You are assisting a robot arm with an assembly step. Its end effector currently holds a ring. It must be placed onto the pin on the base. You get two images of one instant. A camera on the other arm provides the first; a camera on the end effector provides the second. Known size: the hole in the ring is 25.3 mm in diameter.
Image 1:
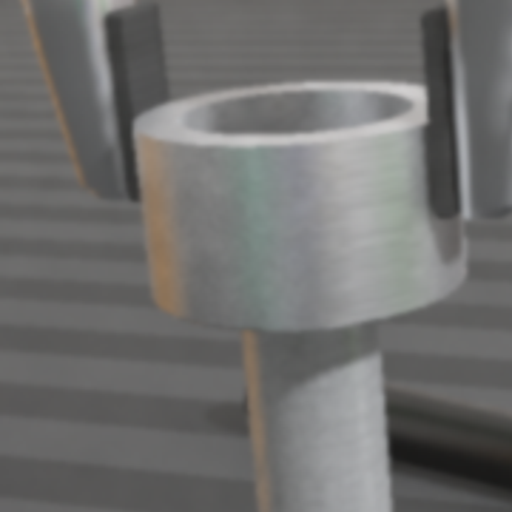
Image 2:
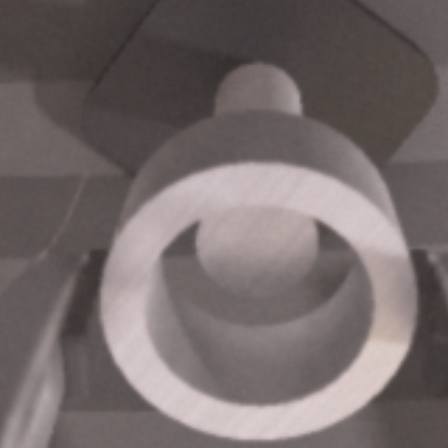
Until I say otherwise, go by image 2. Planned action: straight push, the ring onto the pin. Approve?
Yes. It's lined up and straight, so guide it straight on.
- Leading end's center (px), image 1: (309, 282)
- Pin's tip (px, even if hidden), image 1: (306, 286)
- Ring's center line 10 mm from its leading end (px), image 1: (303, 194)
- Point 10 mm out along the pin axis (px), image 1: (298, 198)
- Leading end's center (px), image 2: (258, 239)
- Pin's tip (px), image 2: (257, 244)
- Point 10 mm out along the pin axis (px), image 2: (257, 279)
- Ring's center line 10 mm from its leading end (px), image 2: (258, 274)
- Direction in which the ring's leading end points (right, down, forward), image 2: [0.00, -0.19, 0.98]
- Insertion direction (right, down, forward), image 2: [0.00, -0.20, 0.98]
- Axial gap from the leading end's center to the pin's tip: 0 mm
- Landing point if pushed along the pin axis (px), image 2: (258, 238)
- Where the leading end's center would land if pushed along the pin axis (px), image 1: (310, 284)
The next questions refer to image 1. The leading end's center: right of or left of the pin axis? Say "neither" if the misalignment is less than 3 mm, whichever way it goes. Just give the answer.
neither
